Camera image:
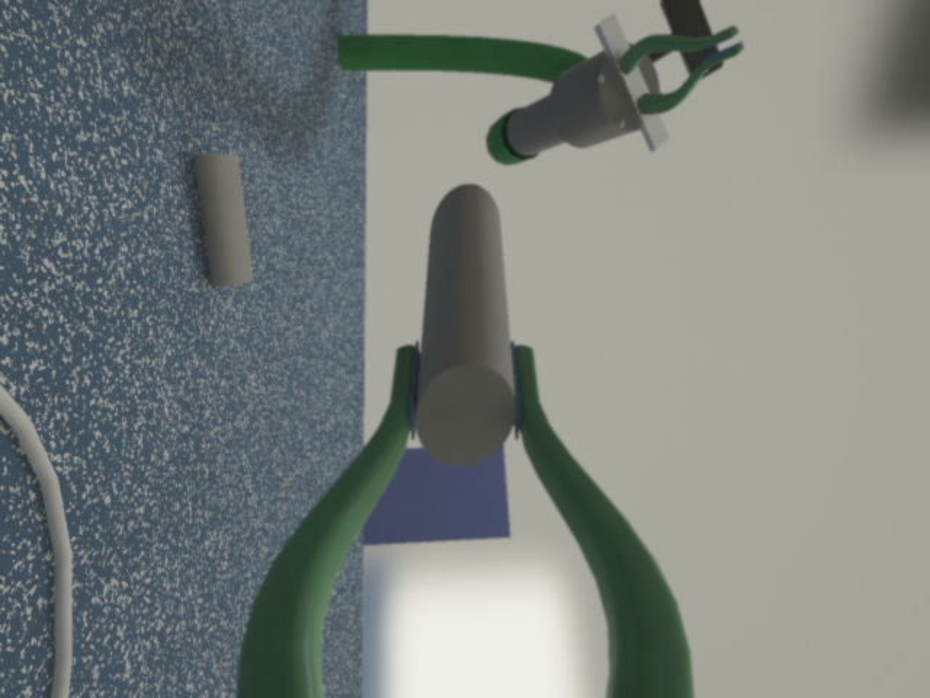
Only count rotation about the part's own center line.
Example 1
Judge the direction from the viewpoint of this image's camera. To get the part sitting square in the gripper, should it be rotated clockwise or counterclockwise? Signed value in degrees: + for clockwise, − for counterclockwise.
-6
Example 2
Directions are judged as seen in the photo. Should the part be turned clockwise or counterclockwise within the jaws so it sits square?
counterclockwise
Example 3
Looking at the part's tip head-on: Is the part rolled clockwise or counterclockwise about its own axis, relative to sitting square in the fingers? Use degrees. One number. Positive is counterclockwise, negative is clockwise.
6
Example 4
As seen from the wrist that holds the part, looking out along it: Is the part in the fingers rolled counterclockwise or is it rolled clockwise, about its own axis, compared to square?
clockwise
